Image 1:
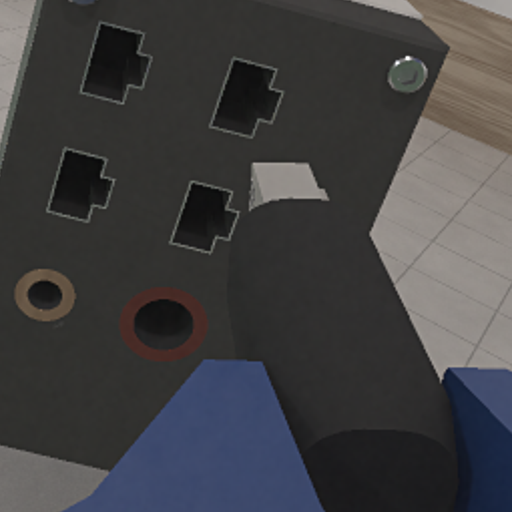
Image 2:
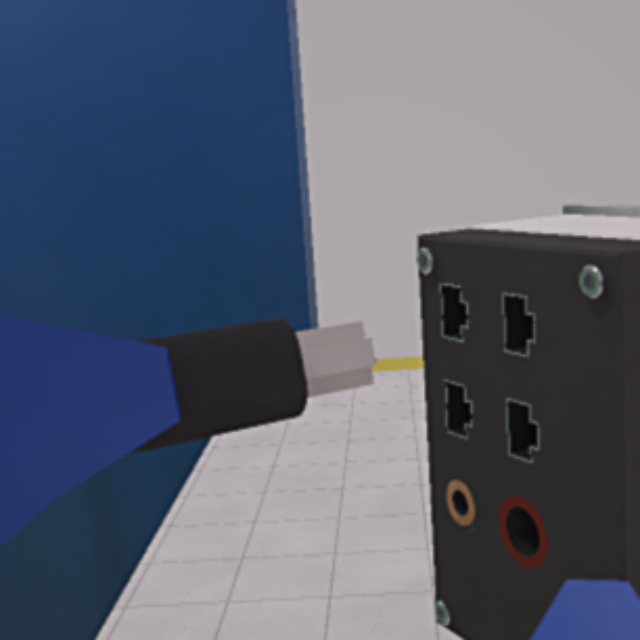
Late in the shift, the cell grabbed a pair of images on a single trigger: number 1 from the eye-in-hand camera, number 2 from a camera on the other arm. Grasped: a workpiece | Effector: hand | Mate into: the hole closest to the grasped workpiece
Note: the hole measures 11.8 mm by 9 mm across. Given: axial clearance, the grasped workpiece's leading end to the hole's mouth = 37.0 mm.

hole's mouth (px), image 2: [515, 324]
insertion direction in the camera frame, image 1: [0.04, -0.37, 0.93]
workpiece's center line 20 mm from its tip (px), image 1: [304, 295]
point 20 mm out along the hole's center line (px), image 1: [258, 149]
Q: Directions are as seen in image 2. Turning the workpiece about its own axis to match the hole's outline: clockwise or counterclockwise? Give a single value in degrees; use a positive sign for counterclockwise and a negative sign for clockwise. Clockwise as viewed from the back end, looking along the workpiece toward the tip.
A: -14.5
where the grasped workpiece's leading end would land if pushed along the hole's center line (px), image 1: [243, 98]
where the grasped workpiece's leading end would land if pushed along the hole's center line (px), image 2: [515, 324]
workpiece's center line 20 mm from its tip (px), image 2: [261, 373]
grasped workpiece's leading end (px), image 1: [276, 205]
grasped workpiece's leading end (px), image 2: [360, 354]
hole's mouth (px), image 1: [242, 98]
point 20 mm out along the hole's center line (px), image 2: [435, 339]
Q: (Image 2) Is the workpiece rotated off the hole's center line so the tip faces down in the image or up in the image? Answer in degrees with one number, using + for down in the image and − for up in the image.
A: 0.0
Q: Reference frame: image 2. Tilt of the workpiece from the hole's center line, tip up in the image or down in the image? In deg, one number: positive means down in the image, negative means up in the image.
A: 0.0
